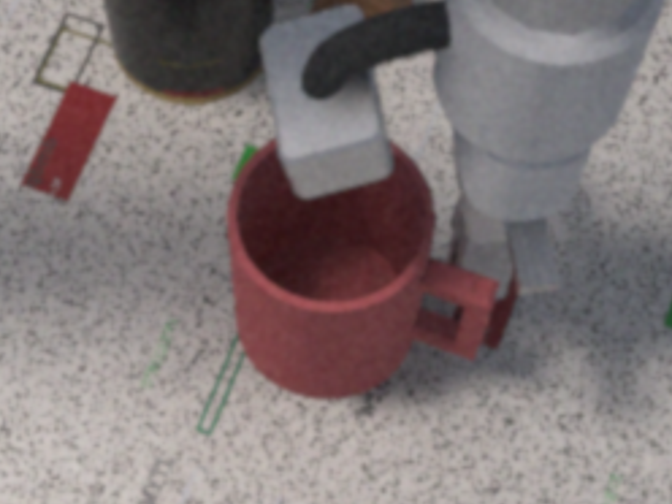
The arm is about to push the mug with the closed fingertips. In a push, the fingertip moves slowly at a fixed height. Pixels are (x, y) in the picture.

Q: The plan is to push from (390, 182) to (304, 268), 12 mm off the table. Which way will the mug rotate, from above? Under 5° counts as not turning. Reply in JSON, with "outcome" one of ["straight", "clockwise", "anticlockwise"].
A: {"outcome": "anticlockwise"}
